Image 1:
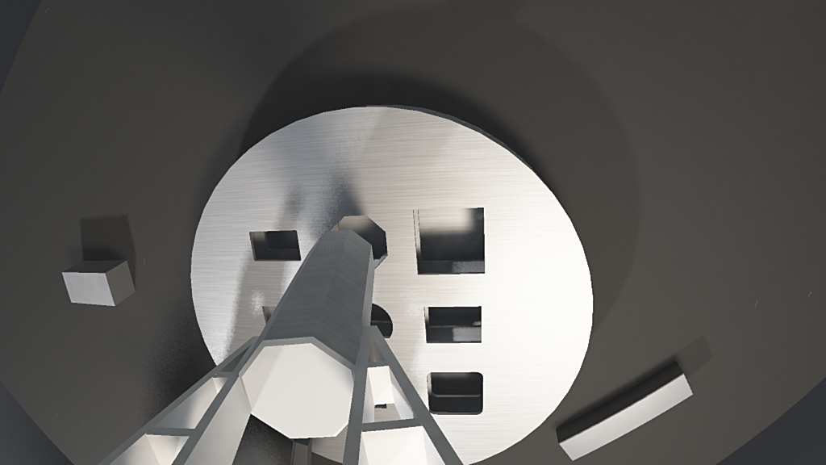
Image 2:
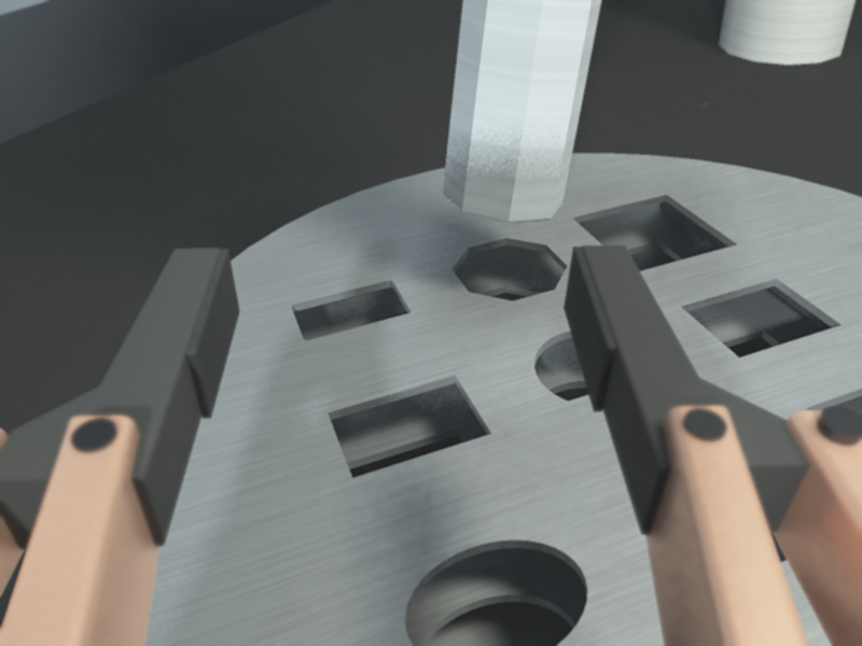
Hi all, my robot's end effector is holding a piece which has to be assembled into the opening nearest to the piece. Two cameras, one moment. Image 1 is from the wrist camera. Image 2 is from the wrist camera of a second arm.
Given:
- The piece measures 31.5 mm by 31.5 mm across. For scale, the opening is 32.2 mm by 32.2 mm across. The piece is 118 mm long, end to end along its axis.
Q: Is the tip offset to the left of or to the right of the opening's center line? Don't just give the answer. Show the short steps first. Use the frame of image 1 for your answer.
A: Tip at (342, 260), opening at (357, 244)
Gap along the axis ≈ 22.8 mm
Pushed straight in, it lands at (353, 245)
Its miss has a component of 4.4 px left
Scale that way ≈ 1.78 px/mm
Offset = 4.4 / 1.78 = 2.5 mm
Final answer: Left
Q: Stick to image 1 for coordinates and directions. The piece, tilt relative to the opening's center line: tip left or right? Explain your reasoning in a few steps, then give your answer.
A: Tip at (342, 260)
50 mm back along its center line: (329, 297)
If it were straight, that would be at (308, 305)
The difference has a component of 21.2 px right
At about 2.38 px/mm, that's 21.2 / 2.38 = 8.9 mm
Its back end leans asin(8.9 / 50) = 10° that way, so its tip points left
Final answer: Left
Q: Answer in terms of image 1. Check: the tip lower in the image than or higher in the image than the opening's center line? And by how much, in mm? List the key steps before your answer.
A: Tip at (342, 260), opening at (357, 244)
Gap along the axis ≈ 22.8 mm
Pushed straight in, it lands at (353, 245)
Its miss has a component of 0.8 px toward the bottom of the picture
Scale that way ≈ 1.73 px/mm
Offset = 0.8 / 1.73 = 0.5 mm
Final answer: 0.5 mm lower
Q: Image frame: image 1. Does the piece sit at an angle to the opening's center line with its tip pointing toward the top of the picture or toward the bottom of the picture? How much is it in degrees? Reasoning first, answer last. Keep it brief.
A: Tip at (342, 260)
50 mm back along its center line: (329, 297)
If it were straight, that would be at (308, 305)
The difference has a component of 8.6 px toward the top of the picture
At about 2.26 px/mm, that's 8.6 / 2.26 = 3.8 mm
Its back end leans asin(3.8 / 50) = 4° that way, so its tip points toward the bottom of the picture
Final answer: 4° down
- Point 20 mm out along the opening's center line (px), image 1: (348, 257)
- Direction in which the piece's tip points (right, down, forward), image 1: [-0.05, -0.24, 0.97]
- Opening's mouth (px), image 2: (509, 267)
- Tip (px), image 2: (502, 202)
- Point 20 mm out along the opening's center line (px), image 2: (509, 208)
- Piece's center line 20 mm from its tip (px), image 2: (512, 132)
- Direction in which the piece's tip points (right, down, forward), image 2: [-0.09, 0.87, 0.49]
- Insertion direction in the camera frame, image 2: [0.06, 0.80, 0.60]
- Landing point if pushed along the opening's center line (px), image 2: (502, 270)
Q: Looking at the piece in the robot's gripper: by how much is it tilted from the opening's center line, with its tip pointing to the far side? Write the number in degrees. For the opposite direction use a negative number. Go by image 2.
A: -8
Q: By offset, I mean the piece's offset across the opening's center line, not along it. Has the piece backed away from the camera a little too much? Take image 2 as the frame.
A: No
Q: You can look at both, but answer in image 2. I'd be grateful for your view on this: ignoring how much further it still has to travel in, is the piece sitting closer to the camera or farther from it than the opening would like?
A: closer
